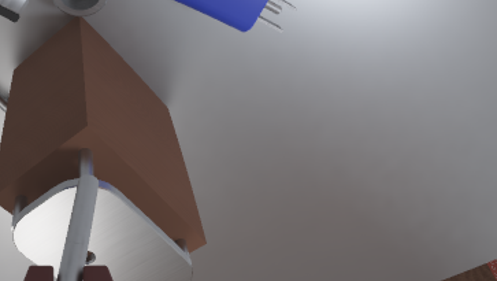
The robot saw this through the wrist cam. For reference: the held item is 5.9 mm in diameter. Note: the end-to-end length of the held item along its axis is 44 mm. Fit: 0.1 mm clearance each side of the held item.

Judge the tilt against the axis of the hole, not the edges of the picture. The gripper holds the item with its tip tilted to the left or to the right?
The tip is tilted to the right.
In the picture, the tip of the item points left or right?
right
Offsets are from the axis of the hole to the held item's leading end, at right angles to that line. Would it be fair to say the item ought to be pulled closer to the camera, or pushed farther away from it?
pushed
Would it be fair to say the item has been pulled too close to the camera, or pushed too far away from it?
pulled
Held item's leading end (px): (88, 182)
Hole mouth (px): (85, 257)
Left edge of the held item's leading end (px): (78, 181)
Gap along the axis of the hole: 8.7 mm
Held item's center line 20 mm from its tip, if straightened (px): (91, 232)
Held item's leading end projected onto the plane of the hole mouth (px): (87, 163)
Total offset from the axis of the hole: 41.4 mm
